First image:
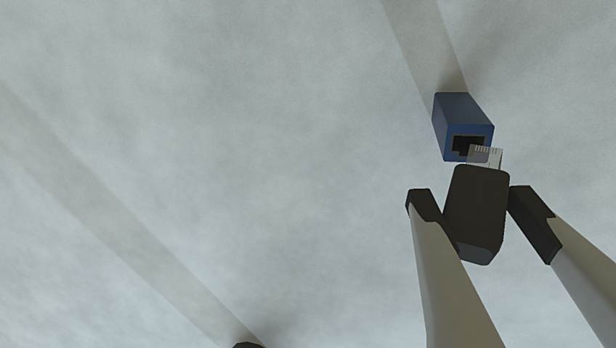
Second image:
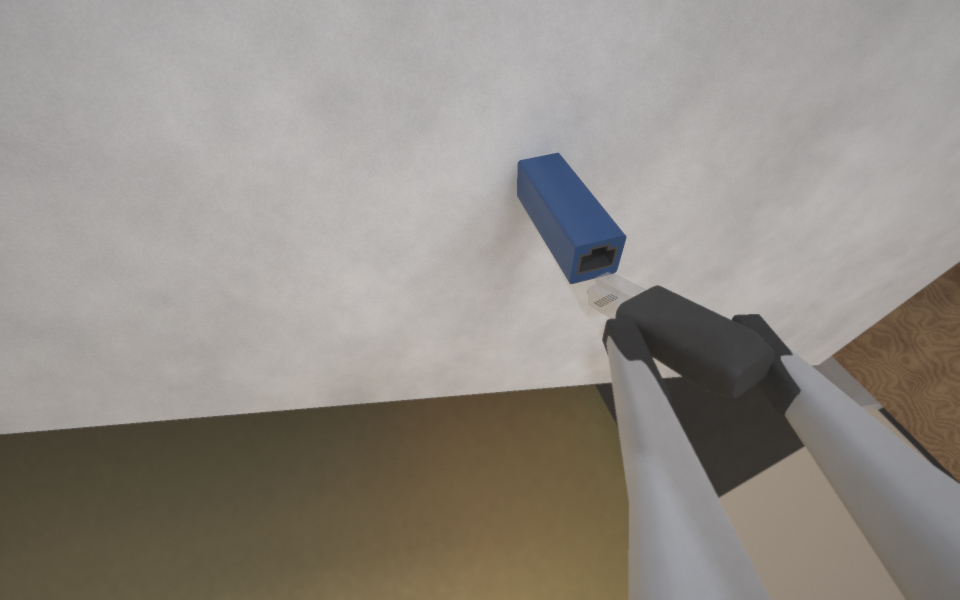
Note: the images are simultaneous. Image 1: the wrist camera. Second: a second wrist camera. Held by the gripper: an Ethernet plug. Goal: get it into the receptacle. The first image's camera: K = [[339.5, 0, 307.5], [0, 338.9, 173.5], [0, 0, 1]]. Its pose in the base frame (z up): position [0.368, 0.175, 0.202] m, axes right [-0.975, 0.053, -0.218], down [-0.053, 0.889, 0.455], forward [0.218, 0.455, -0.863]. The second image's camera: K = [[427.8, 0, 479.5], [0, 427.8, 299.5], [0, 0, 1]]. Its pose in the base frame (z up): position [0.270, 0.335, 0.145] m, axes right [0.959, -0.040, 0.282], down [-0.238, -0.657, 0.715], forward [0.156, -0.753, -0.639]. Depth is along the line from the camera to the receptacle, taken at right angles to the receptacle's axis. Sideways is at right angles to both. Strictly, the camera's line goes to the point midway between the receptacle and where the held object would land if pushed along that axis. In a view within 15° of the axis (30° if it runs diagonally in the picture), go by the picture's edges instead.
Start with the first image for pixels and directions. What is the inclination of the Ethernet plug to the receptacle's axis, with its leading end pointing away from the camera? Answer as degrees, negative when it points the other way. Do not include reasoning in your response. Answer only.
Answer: -6
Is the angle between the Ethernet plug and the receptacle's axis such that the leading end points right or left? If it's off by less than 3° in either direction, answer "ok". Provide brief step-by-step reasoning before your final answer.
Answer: Leading end at [484, 152]
50 mm back along its center line: [465, 252]
If it were straight, that would be at [527, 226]
The difference has a component of 68.9 px left
At about 3.76 px/mm, that's 68.9 / 3.76 = 18.3 mm
Its back end leans asin(18.3 / 50) = 21° that way, so its leading end points right
=> right
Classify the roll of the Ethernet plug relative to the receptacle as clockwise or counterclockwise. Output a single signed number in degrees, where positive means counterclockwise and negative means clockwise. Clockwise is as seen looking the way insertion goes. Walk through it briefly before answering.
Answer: Across its leading end, its midline runs from [469, 150] to [501, 155]
Matched to the receptacle, that would run from [469, 150] to [501, 155]
So it's rolled about 0°
=> 0
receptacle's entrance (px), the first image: [467, 143]
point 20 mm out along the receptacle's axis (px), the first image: [477, 163]
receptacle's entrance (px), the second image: [597, 260]
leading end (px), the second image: [601, 289]
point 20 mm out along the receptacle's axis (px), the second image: [626, 303]
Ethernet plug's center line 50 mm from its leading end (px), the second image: [753, 374]
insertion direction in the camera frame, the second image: [-0.28, -0.72, 0.64]
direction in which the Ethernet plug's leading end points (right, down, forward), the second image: [-0.50, -0.42, 0.76]
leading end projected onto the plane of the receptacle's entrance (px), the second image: [585, 265]
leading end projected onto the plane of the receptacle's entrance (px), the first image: [478, 141]
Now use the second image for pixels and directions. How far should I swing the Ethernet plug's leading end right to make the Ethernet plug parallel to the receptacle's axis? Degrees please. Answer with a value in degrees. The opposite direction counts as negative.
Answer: 21
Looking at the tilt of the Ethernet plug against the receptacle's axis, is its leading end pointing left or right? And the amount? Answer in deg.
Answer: left, 21°
